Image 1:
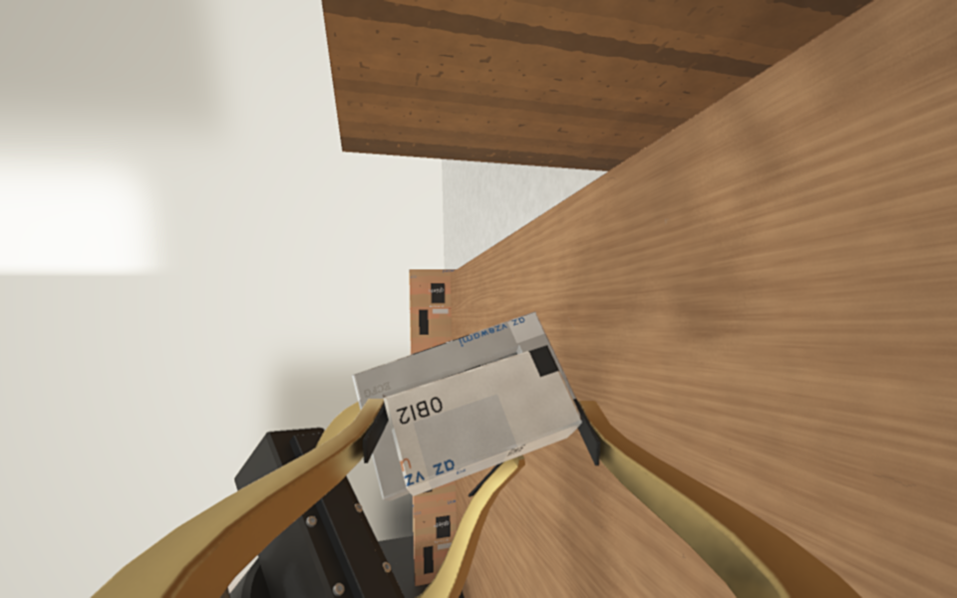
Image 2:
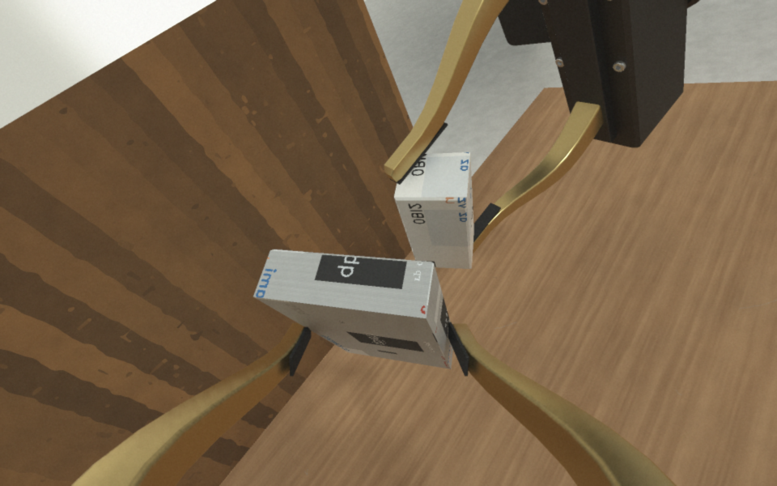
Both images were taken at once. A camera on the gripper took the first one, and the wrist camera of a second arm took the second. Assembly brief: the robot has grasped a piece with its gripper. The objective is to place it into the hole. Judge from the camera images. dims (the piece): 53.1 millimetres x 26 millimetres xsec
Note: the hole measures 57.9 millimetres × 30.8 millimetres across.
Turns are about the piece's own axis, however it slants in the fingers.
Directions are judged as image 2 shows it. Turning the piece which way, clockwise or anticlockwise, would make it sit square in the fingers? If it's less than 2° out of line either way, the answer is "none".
anticlockwise
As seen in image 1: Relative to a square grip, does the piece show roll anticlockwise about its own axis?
yes
